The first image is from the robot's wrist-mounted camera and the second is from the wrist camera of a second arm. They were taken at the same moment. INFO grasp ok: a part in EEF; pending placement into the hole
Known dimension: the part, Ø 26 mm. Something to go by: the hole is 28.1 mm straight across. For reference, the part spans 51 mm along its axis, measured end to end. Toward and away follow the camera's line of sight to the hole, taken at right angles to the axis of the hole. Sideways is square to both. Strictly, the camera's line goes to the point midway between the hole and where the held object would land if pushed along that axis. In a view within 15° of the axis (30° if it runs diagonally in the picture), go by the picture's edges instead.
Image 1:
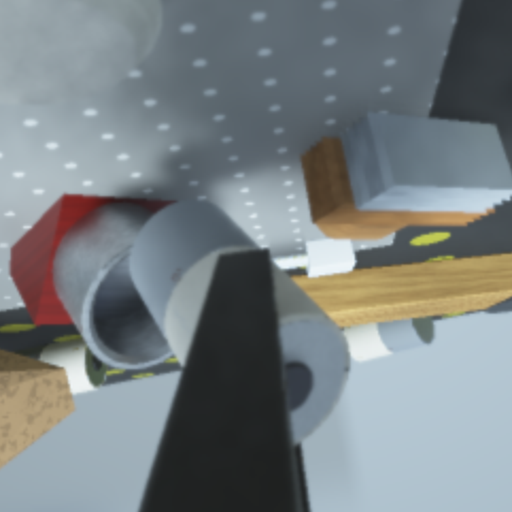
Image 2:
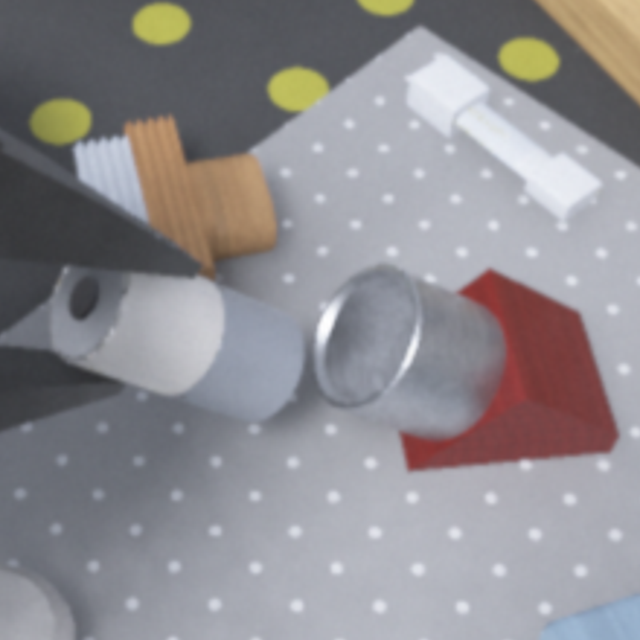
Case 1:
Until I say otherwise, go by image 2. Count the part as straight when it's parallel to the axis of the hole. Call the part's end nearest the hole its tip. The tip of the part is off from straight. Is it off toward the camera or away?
away

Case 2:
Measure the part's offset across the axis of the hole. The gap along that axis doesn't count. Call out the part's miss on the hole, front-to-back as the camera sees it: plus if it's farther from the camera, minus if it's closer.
+12 mm

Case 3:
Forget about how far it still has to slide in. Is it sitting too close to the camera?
No

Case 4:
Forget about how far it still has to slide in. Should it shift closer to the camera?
Yes

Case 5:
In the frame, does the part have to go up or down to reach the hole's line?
It has to go up in the frame.

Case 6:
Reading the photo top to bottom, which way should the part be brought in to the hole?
Toward the top

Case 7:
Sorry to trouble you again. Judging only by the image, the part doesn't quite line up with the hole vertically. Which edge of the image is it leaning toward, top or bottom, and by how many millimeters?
Bottom, 14 mm
